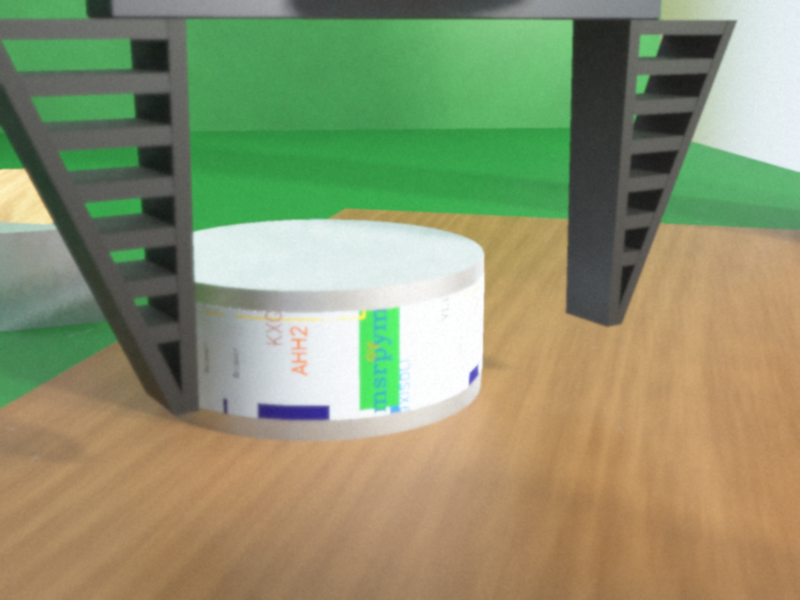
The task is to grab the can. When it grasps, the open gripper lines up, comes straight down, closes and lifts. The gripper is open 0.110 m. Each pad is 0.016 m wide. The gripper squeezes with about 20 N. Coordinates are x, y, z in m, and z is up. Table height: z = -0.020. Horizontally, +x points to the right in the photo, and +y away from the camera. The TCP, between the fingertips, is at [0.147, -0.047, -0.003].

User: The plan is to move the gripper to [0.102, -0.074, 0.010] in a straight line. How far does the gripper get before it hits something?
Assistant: About 0.029 m
